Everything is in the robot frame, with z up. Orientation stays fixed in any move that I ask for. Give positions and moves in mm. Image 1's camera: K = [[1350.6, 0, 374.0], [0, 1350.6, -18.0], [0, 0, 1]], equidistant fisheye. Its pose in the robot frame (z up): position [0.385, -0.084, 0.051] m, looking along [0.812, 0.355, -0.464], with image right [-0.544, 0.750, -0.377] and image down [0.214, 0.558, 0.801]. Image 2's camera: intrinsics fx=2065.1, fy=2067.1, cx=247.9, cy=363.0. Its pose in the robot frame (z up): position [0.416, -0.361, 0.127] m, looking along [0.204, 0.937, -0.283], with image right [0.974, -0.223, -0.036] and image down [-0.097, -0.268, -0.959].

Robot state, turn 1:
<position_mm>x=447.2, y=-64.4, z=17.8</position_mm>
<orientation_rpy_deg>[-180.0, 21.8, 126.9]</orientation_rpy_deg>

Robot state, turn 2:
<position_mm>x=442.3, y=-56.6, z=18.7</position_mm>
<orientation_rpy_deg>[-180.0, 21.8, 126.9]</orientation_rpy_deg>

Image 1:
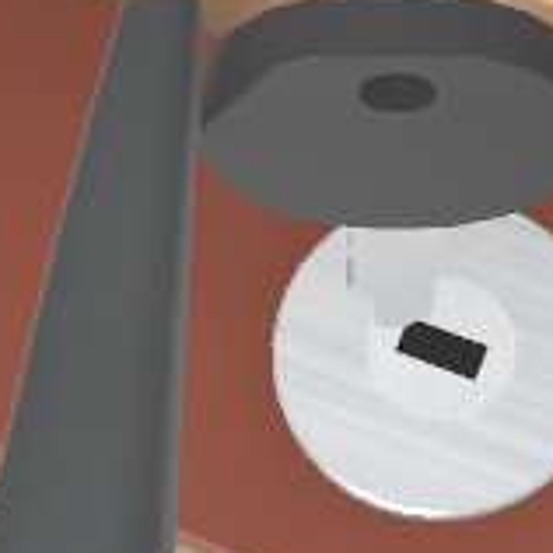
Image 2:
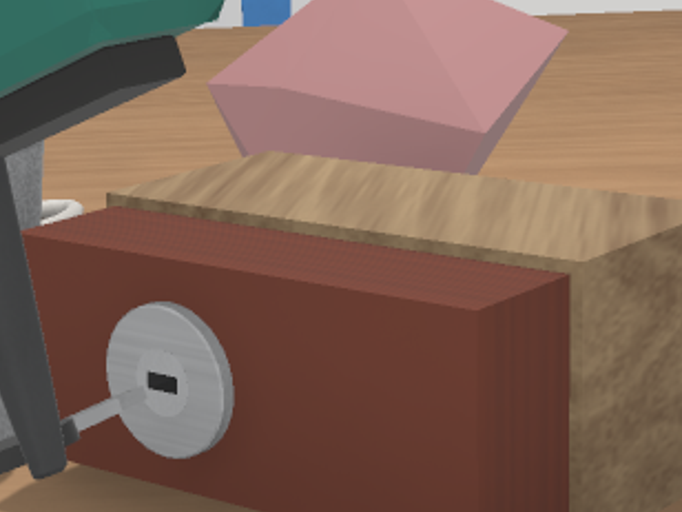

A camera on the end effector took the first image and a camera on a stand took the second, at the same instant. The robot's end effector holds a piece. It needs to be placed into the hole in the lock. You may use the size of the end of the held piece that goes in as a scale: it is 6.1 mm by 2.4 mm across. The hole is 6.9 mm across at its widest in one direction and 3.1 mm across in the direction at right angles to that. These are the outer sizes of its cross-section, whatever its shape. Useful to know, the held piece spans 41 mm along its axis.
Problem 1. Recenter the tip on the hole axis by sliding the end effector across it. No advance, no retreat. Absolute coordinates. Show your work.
Now at x=442.3, y=-56.6, z=18.7
Move by x=-2.4, y=3.2, z=-1.3
x: 442.3 - 2.4 = 439.9
y: -56.6 + 3.2 = -53.4
z: 18.7 - 1.3 = 17.4
Answer: x=439.9, y=-53.4, z=17.4

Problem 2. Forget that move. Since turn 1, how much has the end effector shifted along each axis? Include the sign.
x=-4.9, y=7.8, z=0.9
